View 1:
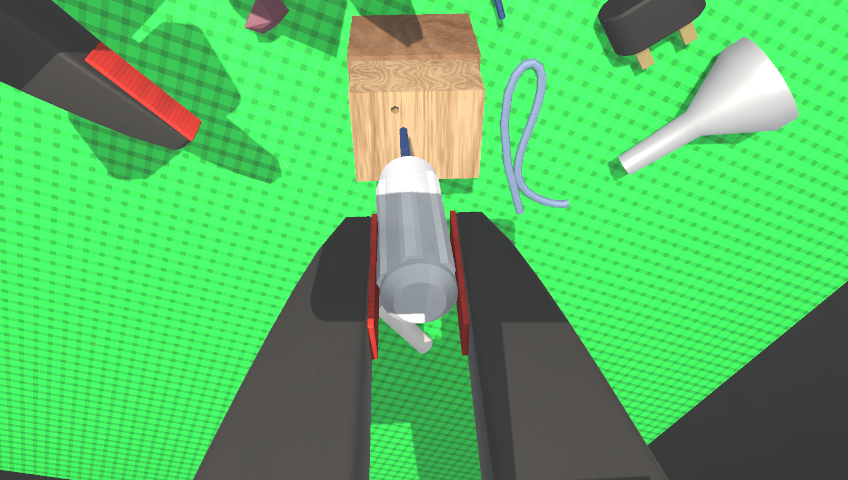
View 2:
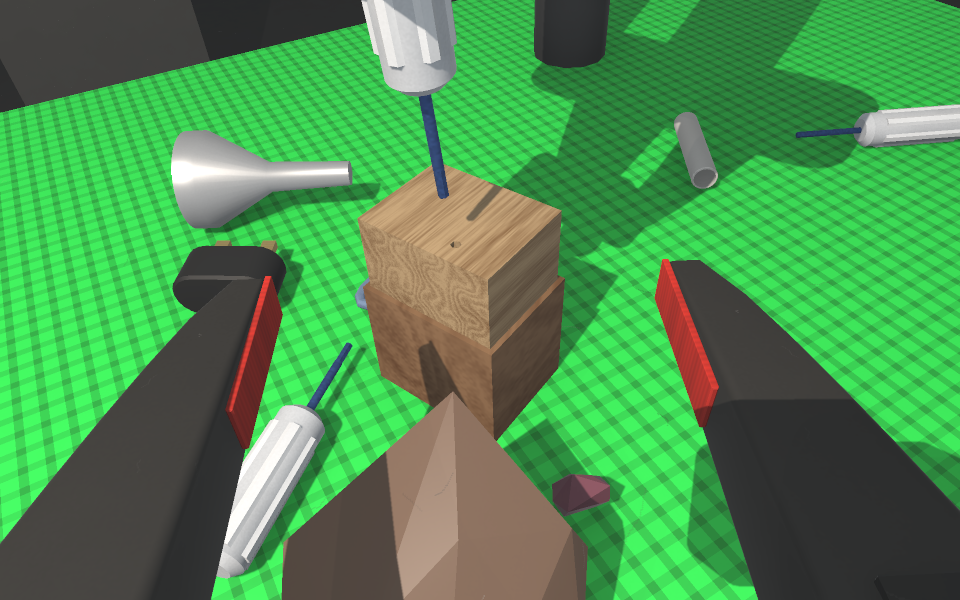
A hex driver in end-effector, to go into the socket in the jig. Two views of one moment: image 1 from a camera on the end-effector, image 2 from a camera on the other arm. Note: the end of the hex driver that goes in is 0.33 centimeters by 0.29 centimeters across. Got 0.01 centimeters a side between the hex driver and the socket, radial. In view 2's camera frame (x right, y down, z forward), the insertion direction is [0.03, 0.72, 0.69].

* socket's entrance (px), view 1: (395, 109)

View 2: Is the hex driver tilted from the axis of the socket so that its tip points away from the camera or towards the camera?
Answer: away

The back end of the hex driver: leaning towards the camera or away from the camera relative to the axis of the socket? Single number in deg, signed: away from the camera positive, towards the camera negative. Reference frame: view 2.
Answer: -3
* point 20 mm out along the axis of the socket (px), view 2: (451, 190)
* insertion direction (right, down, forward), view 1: [-0.05, -0.65, 0.76]
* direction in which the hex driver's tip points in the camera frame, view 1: [-0.07, -0.57, 0.82]

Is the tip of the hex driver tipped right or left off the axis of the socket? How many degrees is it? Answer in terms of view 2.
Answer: 5 deg right

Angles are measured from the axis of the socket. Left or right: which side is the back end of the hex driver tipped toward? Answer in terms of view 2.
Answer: Left

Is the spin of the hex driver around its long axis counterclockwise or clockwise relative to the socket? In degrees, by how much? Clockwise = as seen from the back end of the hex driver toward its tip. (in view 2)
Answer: Can't tell exactly from this view: somewhere between 8 deg clockwise and 21 deg counterclockwise. A closer look or another angle would help.
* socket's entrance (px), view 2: (455, 244)

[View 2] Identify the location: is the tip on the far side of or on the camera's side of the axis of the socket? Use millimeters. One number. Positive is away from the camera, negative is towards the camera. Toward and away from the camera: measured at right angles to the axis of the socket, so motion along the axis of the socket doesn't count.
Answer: 1

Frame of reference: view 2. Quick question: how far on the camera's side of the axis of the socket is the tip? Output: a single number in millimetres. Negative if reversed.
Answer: -1
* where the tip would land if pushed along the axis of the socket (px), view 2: (447, 242)
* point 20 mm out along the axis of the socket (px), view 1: (395, 135)
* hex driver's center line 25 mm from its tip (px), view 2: (429, 122)
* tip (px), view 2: (443, 196)
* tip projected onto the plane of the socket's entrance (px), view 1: (402, 108)
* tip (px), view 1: (403, 130)
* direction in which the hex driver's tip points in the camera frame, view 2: [0.11, 0.67, 0.74]
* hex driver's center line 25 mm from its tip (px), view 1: (406, 161)
